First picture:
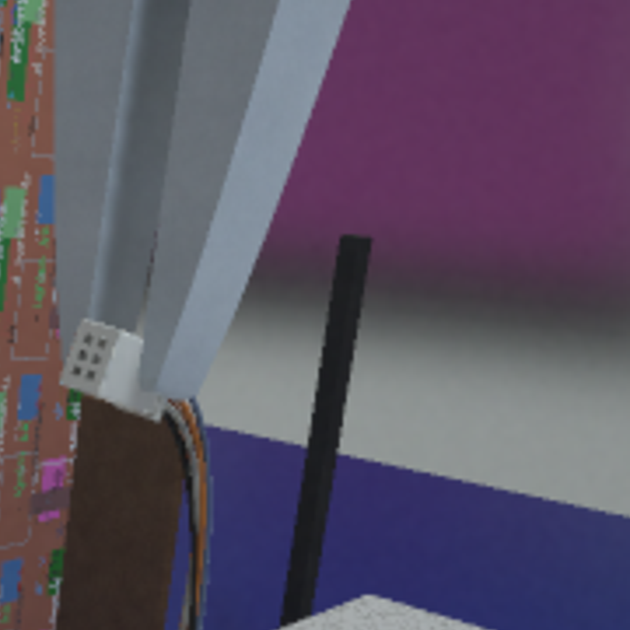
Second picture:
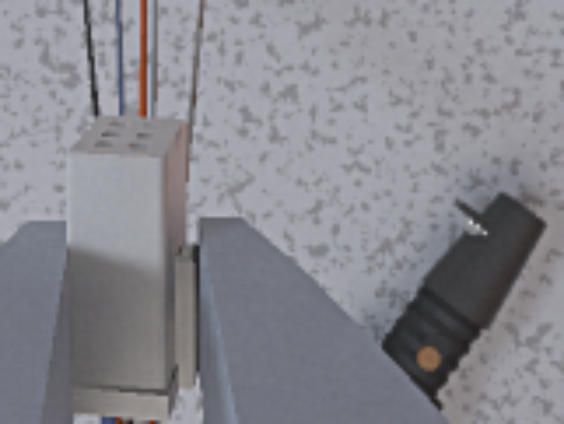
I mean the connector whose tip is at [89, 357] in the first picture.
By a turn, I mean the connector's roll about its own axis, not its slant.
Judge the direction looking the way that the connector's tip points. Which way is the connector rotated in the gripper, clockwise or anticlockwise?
anticlockwise
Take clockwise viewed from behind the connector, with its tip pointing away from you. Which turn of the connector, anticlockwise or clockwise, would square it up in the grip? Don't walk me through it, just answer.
clockwise
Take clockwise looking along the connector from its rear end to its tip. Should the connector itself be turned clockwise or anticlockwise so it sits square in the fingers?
clockwise
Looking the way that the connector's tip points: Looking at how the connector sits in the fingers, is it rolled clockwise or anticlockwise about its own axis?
anticlockwise
